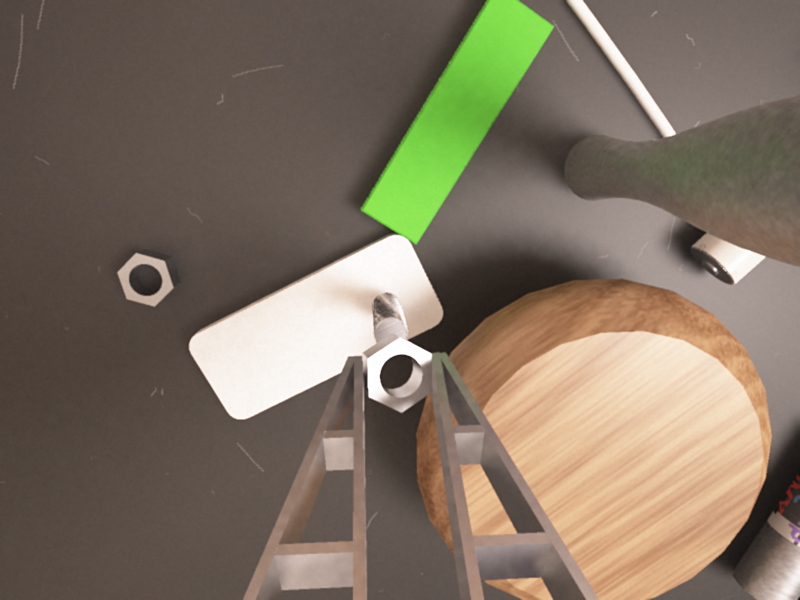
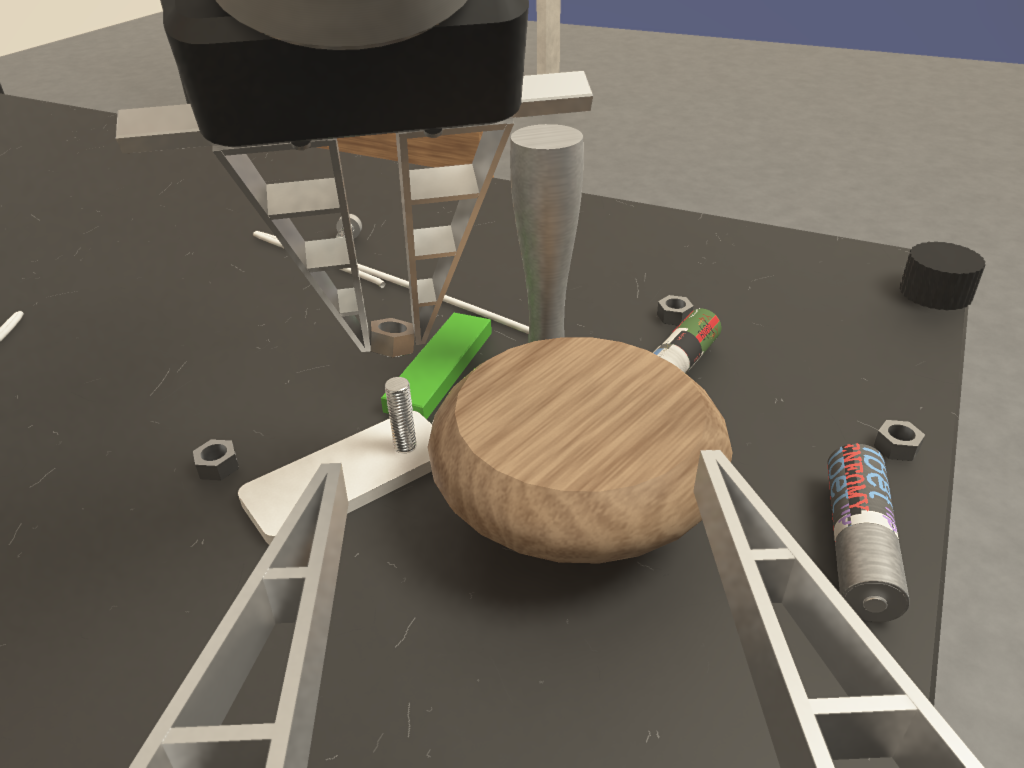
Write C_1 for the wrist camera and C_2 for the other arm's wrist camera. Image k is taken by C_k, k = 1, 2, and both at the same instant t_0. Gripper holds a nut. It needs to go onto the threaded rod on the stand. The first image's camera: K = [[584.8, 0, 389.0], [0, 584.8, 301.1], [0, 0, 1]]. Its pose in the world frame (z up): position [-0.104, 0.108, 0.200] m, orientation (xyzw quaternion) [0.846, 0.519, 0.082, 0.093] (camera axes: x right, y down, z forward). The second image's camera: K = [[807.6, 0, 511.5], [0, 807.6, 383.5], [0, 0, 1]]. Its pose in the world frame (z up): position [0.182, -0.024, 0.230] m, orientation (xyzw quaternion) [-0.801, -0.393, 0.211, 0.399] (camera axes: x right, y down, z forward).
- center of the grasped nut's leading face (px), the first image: [392, 368]
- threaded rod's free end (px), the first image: [390, 334]
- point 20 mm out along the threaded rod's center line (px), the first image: [394, 357]
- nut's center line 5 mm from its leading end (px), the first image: [397, 372]
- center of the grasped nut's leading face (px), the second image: [391, 347]
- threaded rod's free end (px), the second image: [396, 383]
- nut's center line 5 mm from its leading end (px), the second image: [392, 335]
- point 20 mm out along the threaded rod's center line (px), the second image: [391, 341]
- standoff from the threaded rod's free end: 19.3 mm
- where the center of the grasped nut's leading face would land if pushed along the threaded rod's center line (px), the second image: [396, 388]
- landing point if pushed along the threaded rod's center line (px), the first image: [389, 344]
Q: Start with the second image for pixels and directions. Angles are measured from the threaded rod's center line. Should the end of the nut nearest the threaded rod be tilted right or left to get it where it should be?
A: right
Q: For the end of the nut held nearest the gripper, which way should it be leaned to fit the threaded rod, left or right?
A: left
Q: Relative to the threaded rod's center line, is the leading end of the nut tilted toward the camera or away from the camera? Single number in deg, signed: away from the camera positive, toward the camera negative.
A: -8
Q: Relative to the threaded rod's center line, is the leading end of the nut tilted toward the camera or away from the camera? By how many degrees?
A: 8 degrees toward
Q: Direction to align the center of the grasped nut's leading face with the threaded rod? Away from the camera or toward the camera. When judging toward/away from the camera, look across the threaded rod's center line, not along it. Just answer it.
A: away
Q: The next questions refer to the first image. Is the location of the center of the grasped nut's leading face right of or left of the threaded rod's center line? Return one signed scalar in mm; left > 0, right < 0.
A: 0.7
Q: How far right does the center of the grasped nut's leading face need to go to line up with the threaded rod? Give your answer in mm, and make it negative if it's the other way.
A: 0.7
